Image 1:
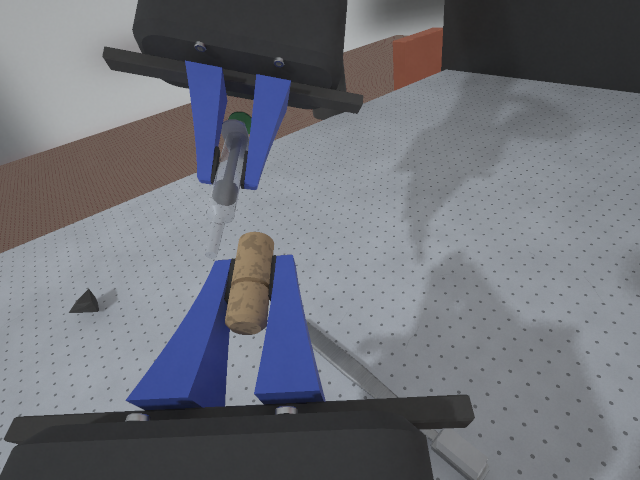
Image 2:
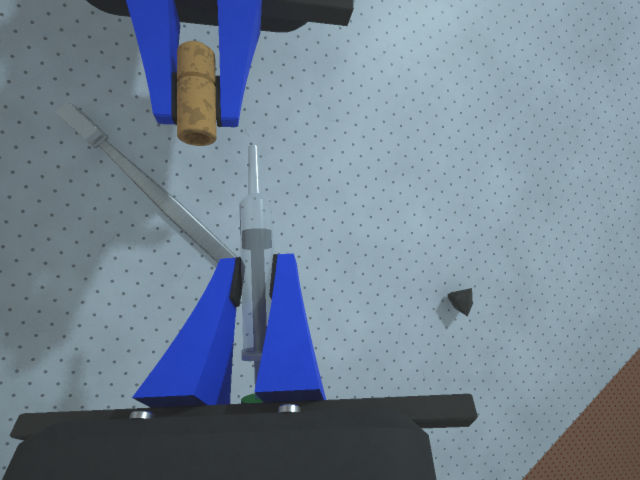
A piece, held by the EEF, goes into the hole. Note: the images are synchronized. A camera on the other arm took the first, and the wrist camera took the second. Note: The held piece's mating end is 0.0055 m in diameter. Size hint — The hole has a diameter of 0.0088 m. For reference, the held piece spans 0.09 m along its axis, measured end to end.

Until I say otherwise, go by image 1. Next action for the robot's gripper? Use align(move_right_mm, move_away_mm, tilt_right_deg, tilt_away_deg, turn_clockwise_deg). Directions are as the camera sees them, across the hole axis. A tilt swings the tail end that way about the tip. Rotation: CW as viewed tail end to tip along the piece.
align(15.5, -13.0, 0, 0, 0)
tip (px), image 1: [211, 255]
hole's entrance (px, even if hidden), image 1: [256, 242]
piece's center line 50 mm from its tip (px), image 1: [230, 170]
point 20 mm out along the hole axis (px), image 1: [261, 203]
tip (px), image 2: [253, 147]
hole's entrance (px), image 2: [197, 138]
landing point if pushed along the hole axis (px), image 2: [253, 147]
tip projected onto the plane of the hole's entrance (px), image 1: [210, 255]
